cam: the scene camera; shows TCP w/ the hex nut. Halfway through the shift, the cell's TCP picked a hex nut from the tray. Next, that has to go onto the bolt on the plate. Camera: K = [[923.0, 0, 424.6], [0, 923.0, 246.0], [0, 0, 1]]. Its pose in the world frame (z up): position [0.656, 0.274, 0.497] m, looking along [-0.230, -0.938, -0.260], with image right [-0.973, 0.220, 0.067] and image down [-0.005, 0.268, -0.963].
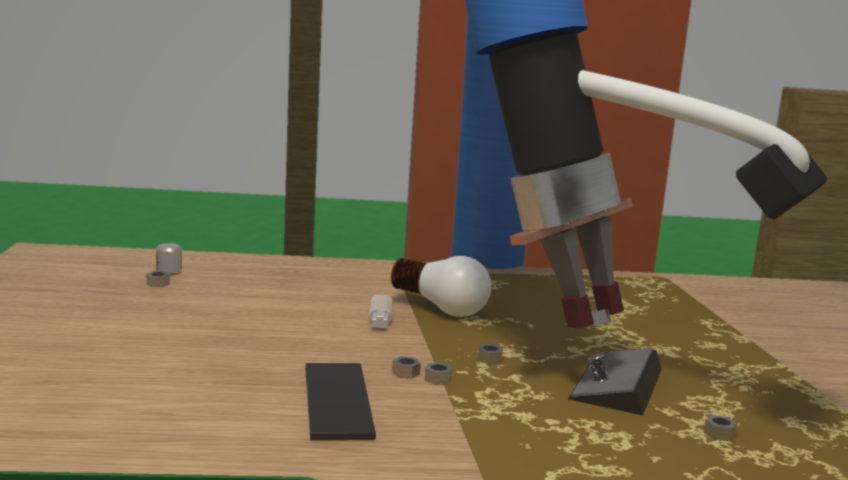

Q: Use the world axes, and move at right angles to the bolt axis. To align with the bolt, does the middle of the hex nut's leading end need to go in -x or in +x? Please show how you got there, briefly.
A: Move right ≈ -5.2 mm, along [-0.90, 0.31, 0.30]
Move away from the camera ≈ 1.1 mm, along [-0.35, -0.93, -0.08]
x: -5.2 × -0.9 + 1.1 × -0.35 = 4.3 mm
=> +x

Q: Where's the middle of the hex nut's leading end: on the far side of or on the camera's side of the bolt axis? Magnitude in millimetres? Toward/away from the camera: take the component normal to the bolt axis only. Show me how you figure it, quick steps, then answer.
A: Leading end at [598, 325], bolt at [596, 355]
Gap along the axis ≈ 19.8 mm
Pushed straight on, it lands at [604, 354]
Its miss has a component of 0.5 px towards the camera
Scale that way ≈ 0.46 px/mm
Offset = 0.5 / 0.46 = 1.1 mm
=> camera's side, 1.1 mm

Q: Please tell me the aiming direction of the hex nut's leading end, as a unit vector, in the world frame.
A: [-0.21, 0.43, -0.88]

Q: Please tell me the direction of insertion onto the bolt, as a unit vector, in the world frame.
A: [-0.25, 0.17, -0.95]

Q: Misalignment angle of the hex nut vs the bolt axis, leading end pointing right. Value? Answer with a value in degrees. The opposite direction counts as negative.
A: 3

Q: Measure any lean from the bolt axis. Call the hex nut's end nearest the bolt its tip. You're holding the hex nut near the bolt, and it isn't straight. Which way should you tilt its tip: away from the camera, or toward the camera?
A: away

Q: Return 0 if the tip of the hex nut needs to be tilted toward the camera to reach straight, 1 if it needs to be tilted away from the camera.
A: 1

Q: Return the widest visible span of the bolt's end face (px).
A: 15 px

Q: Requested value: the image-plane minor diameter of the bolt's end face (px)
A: 4 px

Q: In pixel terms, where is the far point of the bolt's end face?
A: [595, 353]

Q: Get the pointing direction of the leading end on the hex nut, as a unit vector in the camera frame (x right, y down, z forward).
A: [0.24, 0.96, -0.12]

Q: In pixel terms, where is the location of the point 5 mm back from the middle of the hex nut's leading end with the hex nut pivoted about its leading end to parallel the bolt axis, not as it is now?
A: [596, 317]
